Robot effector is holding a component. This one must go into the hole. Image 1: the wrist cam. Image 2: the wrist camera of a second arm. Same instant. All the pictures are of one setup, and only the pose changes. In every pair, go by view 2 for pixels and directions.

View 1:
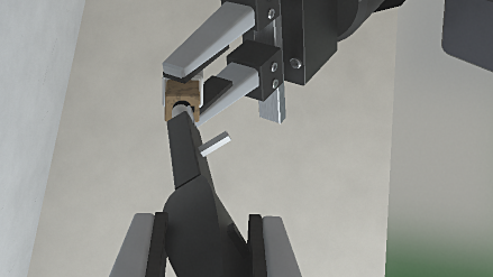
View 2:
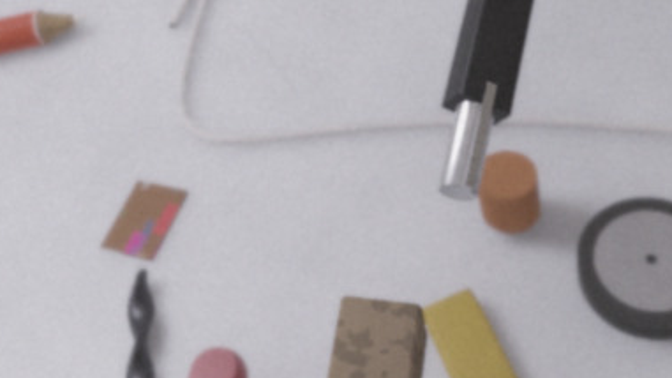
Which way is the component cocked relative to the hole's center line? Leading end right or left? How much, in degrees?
6 degrees left
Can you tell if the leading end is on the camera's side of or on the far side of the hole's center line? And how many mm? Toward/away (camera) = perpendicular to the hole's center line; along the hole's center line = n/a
0.5 mm to the camera's side
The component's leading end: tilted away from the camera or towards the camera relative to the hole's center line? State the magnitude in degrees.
5 degrees away
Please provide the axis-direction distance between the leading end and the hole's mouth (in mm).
16.8

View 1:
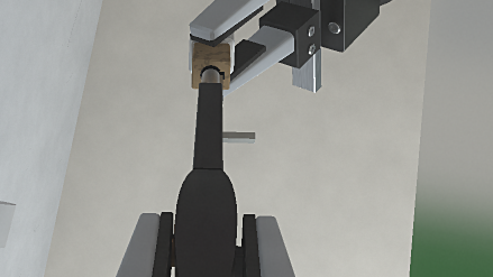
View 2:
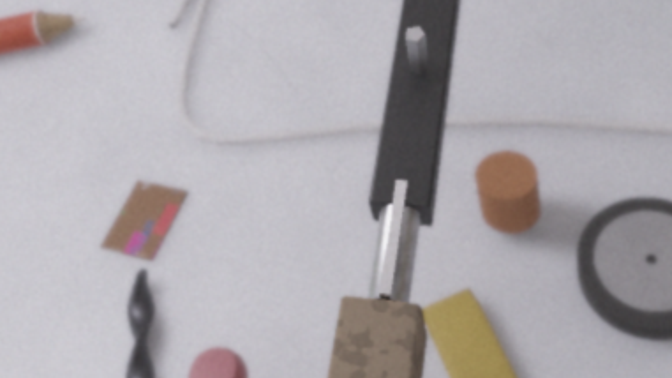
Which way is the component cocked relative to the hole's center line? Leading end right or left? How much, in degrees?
0 degrees
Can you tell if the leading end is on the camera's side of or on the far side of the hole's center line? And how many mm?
0.0 mm
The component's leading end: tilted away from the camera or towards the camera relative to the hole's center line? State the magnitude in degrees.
0 degrees
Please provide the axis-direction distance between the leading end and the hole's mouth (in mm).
1.1

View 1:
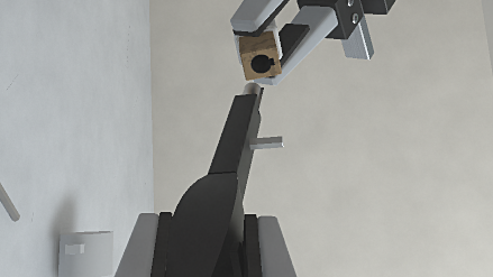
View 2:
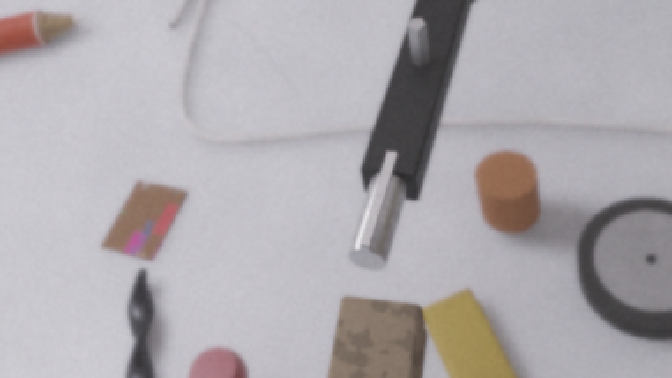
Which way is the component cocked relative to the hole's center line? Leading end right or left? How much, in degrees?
7 degrees left
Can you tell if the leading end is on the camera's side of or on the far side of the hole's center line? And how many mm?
4.4 mm to the far side
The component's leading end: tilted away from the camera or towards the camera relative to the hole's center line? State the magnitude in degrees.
8 degrees towards
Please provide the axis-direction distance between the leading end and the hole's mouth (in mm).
7.9

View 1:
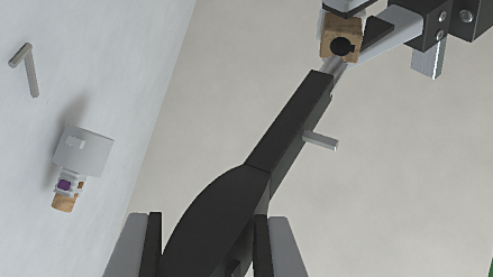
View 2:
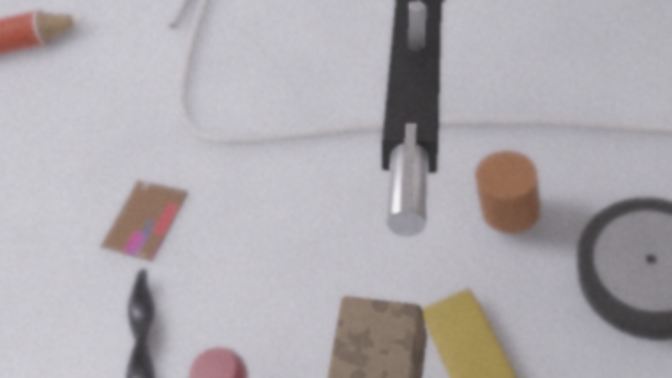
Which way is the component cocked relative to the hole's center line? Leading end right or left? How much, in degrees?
4 degrees right
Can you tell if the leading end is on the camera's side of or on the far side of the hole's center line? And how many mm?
1.3 mm to the far side
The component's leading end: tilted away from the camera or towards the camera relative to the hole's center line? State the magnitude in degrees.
17 degrees towards
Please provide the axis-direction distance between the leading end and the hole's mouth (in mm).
12.4

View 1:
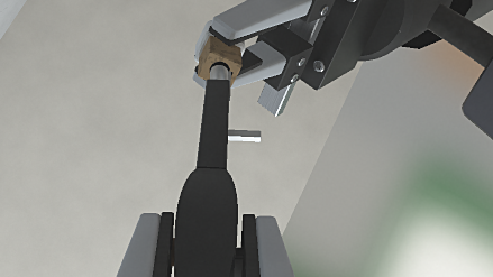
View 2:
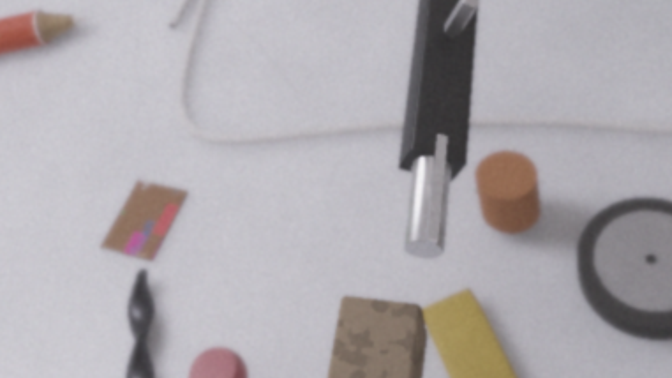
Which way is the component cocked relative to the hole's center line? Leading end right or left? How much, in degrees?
2 degrees right
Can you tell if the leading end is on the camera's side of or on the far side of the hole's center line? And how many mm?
1.2 mm to the far side
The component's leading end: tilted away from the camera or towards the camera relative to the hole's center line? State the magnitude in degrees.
2 degrees towards
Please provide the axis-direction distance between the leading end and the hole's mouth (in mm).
9.2

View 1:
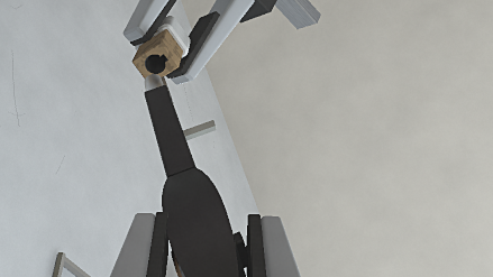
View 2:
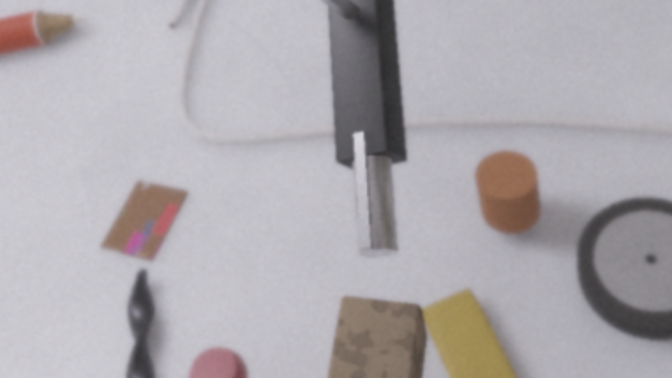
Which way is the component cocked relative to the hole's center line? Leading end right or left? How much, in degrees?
13 degrees right
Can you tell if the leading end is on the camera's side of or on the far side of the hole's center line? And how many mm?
1.3 mm to the far side
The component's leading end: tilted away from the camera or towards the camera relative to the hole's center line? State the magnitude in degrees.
10 degrees away
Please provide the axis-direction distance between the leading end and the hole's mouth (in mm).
7.9
